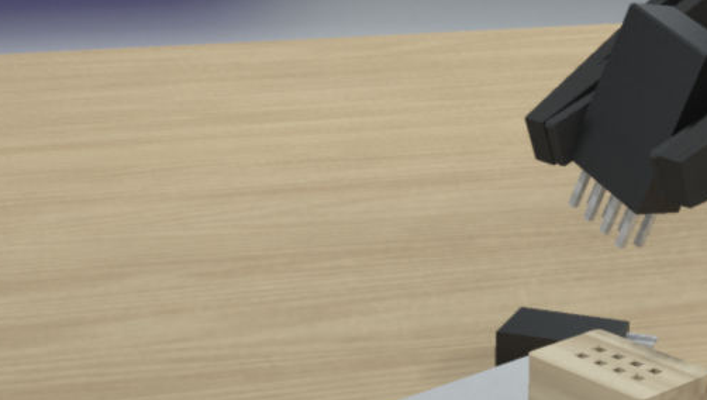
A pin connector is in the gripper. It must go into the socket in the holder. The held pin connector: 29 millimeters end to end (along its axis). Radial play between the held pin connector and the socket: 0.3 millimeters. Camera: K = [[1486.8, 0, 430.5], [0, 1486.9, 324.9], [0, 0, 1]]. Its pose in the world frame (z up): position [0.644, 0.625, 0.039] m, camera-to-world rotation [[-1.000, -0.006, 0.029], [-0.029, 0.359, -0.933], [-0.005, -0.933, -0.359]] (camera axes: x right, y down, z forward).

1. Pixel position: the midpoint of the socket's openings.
(618, 362)
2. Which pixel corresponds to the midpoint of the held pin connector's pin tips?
(605, 225)
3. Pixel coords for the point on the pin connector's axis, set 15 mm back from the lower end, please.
(646, 129)
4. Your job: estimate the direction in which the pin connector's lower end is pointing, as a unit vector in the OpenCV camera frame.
[-0.31, 0.82, 0.49]
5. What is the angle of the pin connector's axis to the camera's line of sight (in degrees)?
67
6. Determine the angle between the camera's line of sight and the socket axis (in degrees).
68
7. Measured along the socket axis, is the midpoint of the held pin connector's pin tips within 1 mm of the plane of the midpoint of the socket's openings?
no
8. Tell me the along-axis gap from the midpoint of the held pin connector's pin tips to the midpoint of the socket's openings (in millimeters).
18.9
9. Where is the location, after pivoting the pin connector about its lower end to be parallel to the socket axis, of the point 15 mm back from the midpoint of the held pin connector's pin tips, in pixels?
(609, 118)
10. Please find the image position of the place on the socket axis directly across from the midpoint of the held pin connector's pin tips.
(624, 233)
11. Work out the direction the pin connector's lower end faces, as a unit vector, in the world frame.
[0.32, -0.15, -0.94]
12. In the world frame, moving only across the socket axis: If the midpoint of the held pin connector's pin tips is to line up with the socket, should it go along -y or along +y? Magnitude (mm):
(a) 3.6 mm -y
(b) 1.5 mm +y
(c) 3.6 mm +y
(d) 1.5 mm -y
c
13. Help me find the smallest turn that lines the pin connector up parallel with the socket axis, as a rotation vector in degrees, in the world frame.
[9, 19, 0]
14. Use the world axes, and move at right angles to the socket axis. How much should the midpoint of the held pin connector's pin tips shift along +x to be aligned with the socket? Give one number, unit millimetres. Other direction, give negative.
-2.3
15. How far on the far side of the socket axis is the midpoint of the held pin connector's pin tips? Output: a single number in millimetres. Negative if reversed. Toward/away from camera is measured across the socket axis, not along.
3.4
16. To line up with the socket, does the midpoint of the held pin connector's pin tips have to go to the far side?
no
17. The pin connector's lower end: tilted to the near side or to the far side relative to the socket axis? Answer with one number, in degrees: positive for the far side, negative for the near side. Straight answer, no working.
7
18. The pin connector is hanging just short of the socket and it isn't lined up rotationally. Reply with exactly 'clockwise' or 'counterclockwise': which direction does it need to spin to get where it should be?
counterclockwise
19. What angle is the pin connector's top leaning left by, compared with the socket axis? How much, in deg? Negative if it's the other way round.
-19
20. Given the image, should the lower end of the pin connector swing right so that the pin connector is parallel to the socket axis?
yes
